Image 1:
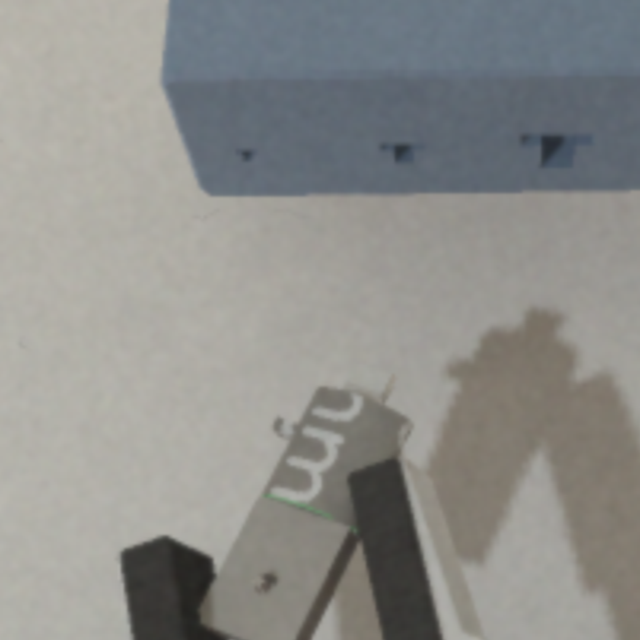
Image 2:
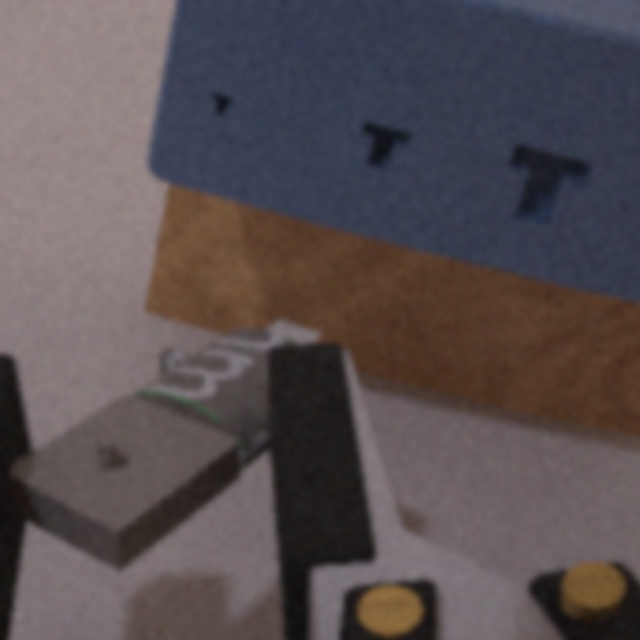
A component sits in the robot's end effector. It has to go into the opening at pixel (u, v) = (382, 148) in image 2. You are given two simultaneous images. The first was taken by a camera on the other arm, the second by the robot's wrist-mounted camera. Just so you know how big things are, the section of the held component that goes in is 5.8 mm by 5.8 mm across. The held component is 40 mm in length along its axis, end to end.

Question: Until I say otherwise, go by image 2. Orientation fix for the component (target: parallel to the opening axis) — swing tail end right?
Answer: Yes

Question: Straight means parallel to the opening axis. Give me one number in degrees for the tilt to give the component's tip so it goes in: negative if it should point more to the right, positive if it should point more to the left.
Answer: +24°

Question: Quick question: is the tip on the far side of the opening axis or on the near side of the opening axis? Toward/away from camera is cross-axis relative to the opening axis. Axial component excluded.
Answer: Far side

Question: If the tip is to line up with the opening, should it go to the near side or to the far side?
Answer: Near side

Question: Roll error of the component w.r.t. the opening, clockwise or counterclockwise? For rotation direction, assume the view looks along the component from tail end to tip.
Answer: Counterclockwise

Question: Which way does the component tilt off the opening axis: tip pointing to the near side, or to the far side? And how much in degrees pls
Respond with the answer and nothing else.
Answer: 1° to the far side

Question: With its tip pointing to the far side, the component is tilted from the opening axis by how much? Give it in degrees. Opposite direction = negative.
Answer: 1
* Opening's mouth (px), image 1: x=403, y=153
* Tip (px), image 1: x=381, y=375
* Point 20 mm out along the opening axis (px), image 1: x=400, y=285
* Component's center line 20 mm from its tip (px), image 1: x=315, y=505
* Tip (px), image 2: x=301, y=348
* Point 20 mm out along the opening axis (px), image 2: x=365, y=225
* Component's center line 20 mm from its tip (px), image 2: x=193, y=427
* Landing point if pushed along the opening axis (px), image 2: x=334, y=228
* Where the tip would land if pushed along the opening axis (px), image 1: x=386, y=195

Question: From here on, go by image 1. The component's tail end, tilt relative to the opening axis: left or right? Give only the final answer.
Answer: Left
